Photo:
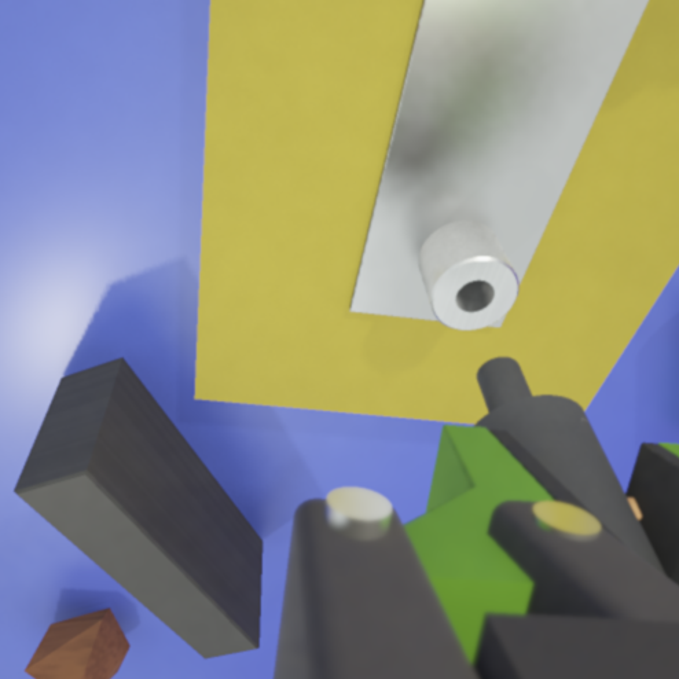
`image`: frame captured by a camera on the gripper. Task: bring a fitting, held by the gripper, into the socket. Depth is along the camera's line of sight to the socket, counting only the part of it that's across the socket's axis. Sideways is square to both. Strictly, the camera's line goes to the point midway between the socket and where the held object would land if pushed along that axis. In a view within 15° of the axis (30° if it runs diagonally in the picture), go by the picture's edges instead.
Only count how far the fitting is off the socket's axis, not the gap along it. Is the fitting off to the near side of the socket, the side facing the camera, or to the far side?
near
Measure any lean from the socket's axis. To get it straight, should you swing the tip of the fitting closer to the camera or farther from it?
farther
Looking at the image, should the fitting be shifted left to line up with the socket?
No
